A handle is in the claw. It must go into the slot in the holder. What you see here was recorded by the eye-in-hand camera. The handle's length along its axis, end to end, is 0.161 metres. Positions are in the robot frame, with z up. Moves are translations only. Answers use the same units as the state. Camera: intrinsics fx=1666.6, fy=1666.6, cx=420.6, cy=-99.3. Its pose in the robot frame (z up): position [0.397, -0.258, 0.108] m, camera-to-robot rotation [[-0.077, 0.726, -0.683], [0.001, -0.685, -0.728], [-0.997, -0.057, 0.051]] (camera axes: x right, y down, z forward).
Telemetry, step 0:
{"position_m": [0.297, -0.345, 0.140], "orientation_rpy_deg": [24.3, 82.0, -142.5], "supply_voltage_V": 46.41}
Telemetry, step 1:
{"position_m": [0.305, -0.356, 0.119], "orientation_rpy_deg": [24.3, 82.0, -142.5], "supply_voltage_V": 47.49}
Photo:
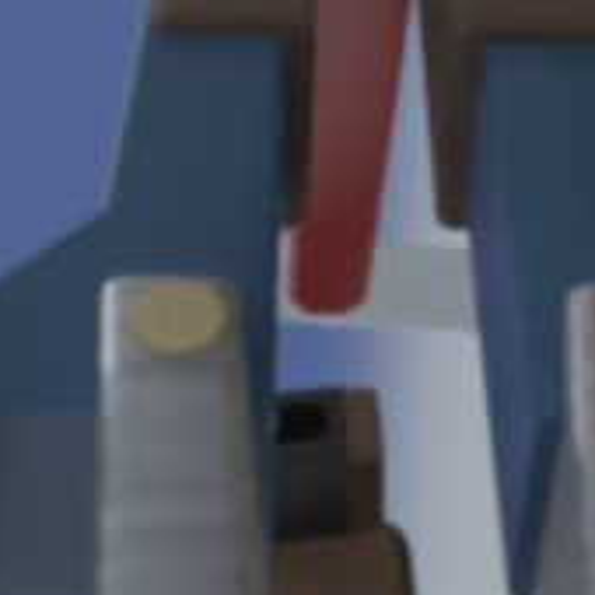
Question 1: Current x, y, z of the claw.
[0.305, -0.356, 0.119]

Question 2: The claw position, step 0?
[0.297, -0.345, 0.140]

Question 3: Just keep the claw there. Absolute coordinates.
[0.305, -0.356, 0.119]

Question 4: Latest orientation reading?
[24.3, 82.0, -142.5]
